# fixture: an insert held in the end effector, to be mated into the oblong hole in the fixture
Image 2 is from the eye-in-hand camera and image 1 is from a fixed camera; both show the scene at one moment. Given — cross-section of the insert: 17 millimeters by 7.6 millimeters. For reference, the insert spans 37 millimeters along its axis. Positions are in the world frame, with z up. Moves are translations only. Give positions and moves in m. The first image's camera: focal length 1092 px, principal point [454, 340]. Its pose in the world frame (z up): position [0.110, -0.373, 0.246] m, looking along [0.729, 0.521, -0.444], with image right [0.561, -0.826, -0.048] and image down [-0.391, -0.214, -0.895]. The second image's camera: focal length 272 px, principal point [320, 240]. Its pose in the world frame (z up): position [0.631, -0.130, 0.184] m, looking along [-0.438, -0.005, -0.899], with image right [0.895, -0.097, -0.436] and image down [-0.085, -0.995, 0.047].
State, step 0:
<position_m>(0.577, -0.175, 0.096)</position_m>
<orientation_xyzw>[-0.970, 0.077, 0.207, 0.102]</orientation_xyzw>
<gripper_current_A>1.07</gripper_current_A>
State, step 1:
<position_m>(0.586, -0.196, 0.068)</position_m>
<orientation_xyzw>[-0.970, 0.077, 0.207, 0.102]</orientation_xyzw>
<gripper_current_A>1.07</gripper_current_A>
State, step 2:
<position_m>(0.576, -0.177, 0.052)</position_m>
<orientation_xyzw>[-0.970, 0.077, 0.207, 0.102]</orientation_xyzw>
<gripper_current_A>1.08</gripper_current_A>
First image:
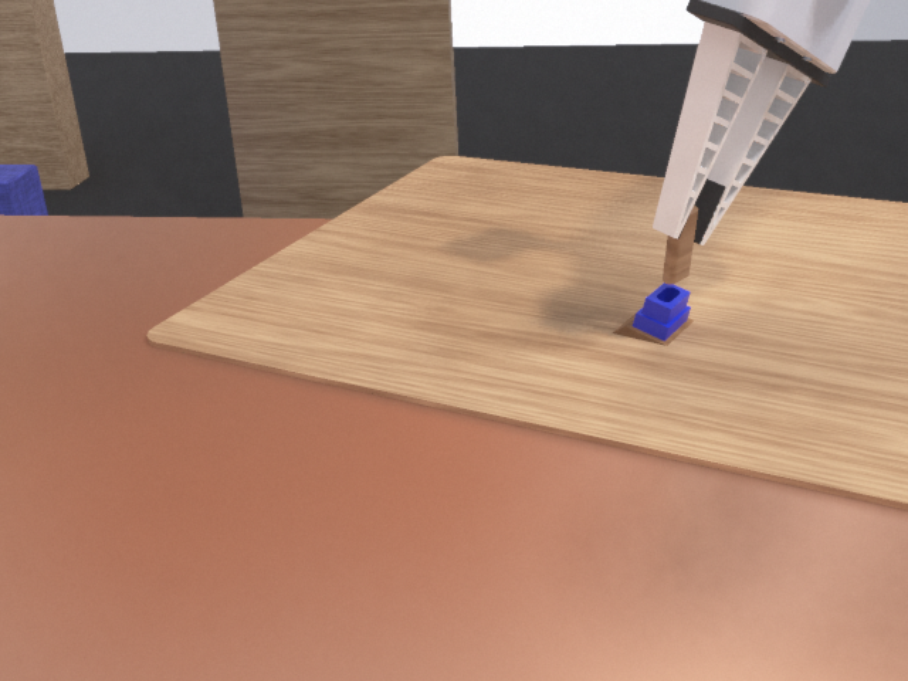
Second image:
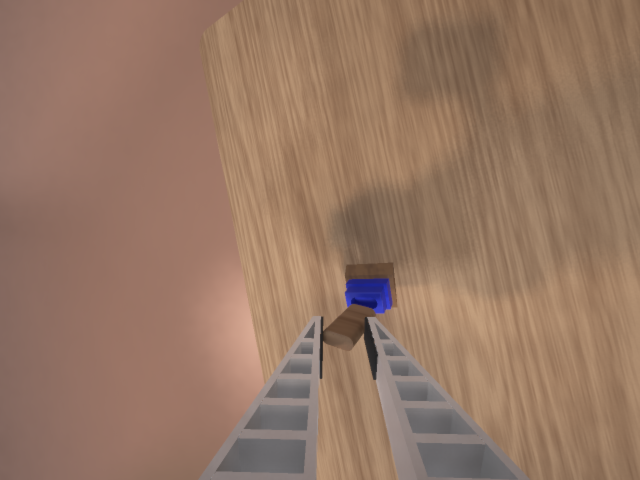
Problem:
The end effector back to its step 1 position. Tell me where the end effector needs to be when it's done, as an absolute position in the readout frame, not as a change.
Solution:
(0.586, -0.196, 0.068)
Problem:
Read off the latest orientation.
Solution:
[-0.970, 0.077, 0.207, 0.102]
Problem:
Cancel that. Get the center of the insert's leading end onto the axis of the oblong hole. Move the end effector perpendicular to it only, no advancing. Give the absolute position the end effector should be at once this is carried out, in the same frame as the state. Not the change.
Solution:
(0.574, -0.176, 0.052)
